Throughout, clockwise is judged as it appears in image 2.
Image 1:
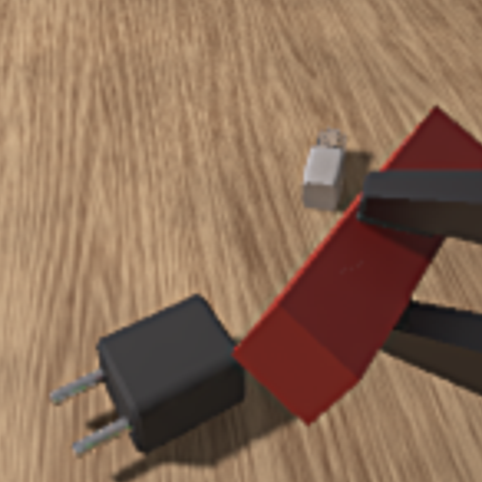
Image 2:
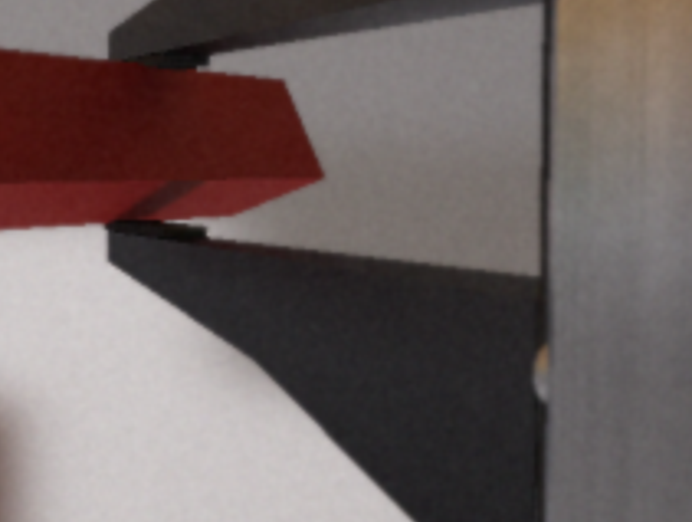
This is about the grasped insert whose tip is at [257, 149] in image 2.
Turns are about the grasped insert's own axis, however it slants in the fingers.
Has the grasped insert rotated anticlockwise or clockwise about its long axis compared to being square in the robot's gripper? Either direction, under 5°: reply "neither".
anticlockwise
